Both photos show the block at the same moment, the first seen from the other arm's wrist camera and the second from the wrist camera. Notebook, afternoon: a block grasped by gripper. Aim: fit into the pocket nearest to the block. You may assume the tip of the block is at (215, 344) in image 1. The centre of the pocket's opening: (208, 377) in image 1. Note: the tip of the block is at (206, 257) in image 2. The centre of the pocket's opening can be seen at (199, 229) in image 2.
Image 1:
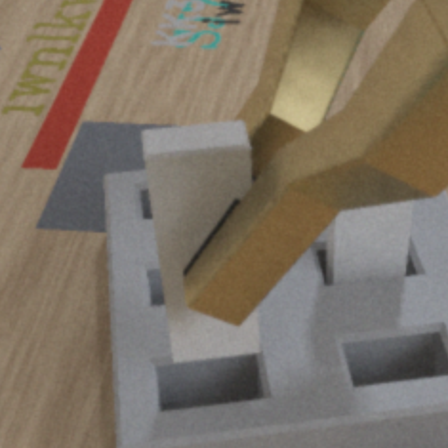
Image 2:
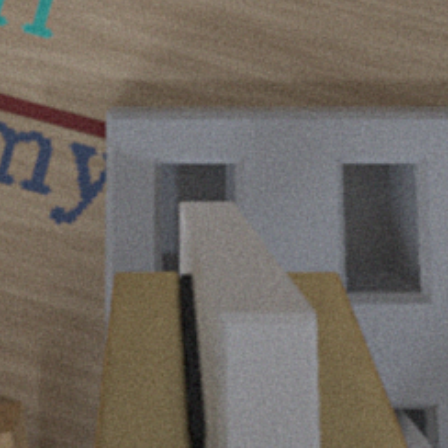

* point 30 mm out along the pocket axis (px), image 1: (196, 265)
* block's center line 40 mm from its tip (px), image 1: (198, 175)
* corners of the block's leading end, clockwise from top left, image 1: (174, 337), (251, 328), (256, 352), (176, 362)
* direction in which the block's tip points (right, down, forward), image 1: [0.02, 0.67, 0.74]
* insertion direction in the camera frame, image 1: [0.02, 0.67, 0.74]
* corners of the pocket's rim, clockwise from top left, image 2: (161, 164), (236, 164), (238, 295), (162, 295)
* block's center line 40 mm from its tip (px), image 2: (253, 381)
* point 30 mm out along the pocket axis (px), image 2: (224, 289)
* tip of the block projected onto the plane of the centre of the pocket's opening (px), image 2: (200, 241)
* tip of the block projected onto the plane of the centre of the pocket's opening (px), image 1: (218, 376)
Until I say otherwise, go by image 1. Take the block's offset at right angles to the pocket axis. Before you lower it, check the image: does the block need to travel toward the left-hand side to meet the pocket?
Yes
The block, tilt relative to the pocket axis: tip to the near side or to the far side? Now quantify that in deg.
0°
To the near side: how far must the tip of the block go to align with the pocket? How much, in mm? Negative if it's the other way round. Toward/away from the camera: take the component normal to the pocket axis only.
0.1
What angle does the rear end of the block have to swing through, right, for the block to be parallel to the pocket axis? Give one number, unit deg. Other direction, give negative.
0
